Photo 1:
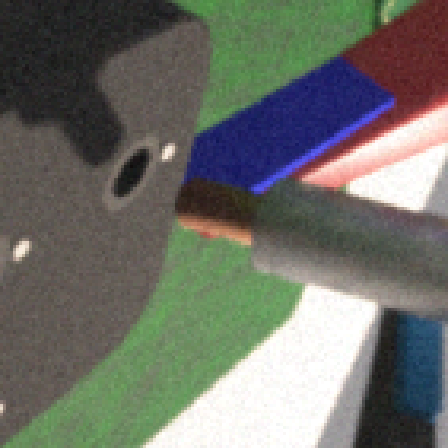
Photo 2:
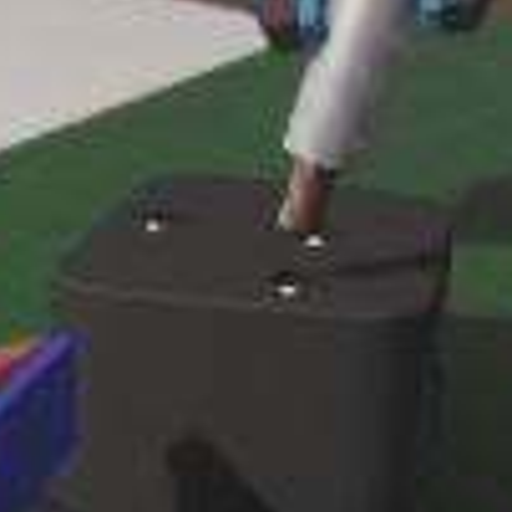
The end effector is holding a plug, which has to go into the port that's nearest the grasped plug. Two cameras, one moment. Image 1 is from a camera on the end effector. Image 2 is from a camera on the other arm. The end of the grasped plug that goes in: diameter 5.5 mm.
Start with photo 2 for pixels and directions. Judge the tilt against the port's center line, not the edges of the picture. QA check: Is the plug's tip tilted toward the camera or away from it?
The tip is tilted 5° away from the camera.
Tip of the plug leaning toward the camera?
No
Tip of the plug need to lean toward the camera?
Yes
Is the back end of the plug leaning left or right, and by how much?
Right, 14°
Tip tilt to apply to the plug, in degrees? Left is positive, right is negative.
-14°
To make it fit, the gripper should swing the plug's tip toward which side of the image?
Right
